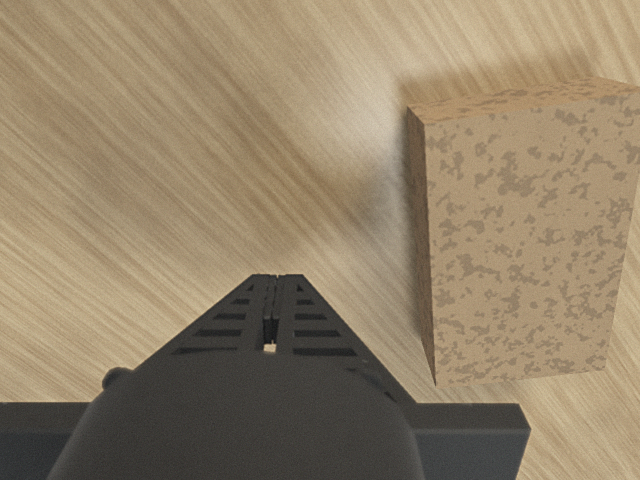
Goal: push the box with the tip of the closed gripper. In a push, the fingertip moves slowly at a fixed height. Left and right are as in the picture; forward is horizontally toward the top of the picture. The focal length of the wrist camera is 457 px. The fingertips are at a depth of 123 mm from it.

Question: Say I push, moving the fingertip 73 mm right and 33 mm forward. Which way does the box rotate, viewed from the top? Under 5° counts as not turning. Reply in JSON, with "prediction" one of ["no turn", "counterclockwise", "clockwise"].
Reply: {"prediction": "clockwise"}

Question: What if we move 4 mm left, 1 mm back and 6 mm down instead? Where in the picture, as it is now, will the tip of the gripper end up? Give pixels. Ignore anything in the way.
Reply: [263, 278]

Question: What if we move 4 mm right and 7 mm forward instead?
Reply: [291, 264]

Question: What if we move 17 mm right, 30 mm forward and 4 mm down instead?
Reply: [344, 177]

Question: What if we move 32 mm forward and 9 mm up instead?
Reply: [269, 188]
